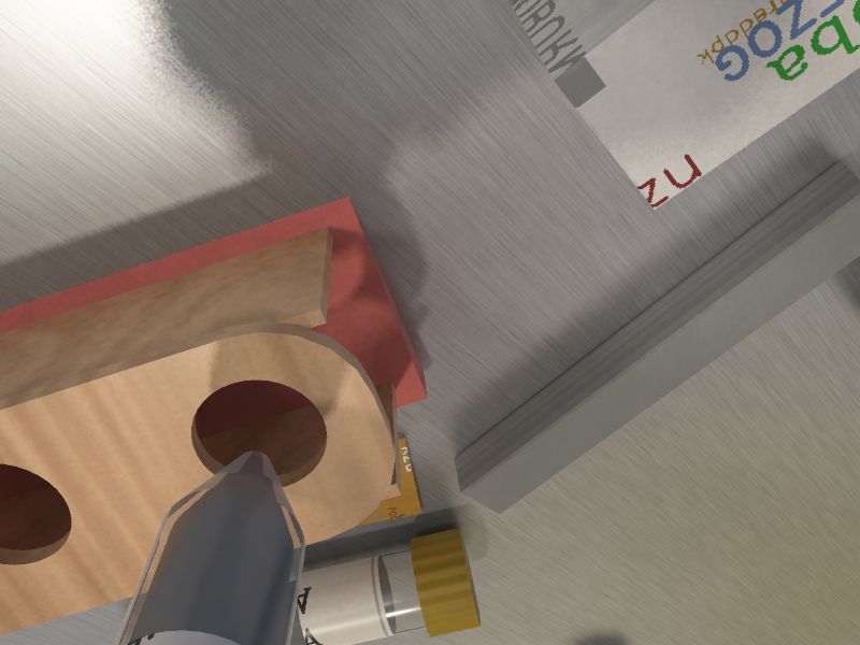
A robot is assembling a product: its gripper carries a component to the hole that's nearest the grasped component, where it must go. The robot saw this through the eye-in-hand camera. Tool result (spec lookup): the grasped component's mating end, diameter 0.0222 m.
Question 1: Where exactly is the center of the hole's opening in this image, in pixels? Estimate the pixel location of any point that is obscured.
(259, 436)
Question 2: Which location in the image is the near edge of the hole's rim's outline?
(269, 381)
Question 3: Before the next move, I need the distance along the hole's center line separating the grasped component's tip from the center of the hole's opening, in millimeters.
8.0 mm
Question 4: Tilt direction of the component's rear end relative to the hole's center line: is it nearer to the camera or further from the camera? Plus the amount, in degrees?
Further, 1 degree
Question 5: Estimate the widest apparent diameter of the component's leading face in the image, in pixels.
32 px
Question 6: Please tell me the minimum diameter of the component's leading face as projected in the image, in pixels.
25 px
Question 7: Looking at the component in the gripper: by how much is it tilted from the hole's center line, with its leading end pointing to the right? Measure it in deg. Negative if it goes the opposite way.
+3
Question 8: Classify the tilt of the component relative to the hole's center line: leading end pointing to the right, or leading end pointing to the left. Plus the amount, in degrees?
Right, 3 degrees
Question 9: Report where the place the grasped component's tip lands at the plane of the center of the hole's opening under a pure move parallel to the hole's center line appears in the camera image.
(259, 436)
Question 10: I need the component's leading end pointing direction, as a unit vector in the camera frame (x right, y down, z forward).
[-0.01, -0.47, 0.88]
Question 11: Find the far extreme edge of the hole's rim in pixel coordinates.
(250, 489)
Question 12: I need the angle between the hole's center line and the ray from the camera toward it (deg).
36 degrees
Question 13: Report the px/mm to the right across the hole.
5.6
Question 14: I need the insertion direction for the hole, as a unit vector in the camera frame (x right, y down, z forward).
[-0.07, -0.47, 0.88]
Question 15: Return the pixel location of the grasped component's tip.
(254, 463)
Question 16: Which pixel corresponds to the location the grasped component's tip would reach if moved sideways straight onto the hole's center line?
(254, 464)
